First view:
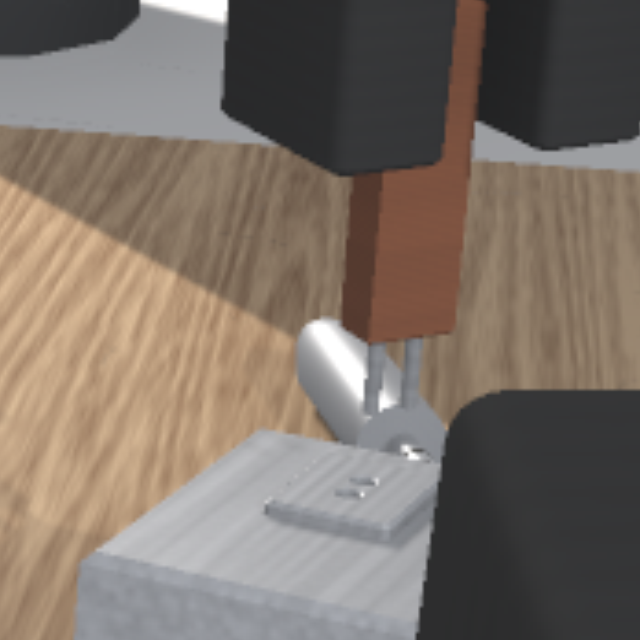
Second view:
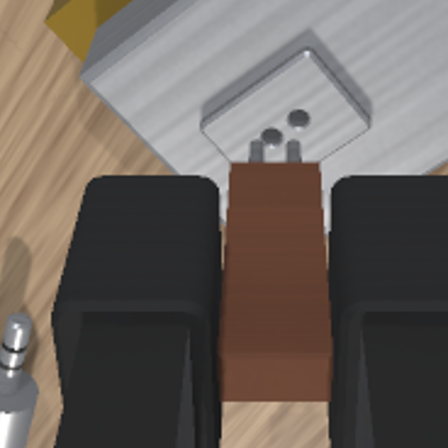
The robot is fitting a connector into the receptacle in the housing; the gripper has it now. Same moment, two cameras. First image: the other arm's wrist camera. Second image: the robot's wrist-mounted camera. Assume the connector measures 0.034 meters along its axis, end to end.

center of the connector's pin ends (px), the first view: (389, 409)
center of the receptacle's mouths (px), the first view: (356, 487)
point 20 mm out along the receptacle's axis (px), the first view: (379, 256)
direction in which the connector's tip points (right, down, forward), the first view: [0.00, 0.90, 0.43]
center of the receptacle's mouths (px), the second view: (285, 128)
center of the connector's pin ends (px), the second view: (275, 145)
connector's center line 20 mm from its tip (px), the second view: (275, 265)
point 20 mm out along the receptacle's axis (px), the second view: (279, 242)
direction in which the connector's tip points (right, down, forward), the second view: [0.00, -0.56, 0.83]
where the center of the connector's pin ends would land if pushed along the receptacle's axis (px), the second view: (277, 107)
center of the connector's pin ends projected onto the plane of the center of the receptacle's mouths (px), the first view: (380, 496)
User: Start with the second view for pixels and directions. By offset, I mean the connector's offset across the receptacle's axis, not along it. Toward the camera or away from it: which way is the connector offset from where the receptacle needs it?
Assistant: Toward
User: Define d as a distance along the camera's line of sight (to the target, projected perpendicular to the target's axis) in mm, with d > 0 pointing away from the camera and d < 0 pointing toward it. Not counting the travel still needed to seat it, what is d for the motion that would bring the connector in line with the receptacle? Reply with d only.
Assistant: 2.4
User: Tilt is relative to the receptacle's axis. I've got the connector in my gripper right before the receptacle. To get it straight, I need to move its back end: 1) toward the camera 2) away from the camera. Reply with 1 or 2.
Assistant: 2
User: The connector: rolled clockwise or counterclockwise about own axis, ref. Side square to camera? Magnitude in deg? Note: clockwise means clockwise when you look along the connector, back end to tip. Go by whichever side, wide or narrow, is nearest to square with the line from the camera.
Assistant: 0.0 degrees
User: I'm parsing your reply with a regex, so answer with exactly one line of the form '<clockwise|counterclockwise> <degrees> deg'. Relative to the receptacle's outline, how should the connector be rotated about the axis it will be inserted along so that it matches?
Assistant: counterclockwise 38.5 deg
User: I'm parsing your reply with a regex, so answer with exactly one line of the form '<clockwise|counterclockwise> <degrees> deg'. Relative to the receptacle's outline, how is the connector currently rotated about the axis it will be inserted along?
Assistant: clockwise 38.5 deg
